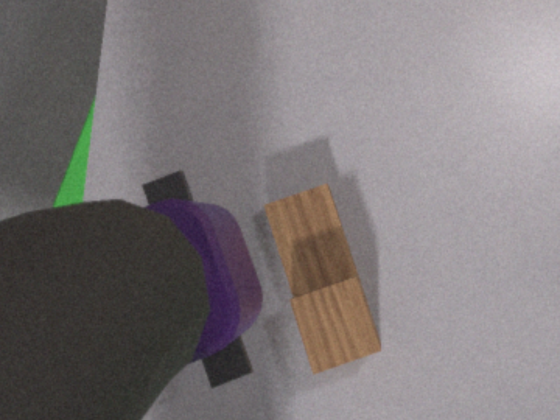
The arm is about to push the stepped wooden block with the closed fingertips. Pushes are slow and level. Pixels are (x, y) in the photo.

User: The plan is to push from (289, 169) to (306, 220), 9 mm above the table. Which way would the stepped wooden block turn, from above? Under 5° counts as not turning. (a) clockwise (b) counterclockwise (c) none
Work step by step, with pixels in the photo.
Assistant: In the photo, it goes mostly down.
The center of mass is at (326, 288).
The push's line passes through the center of mass.
Pushing down, through the center of mass, slides it with almost no turn.
Answer: c
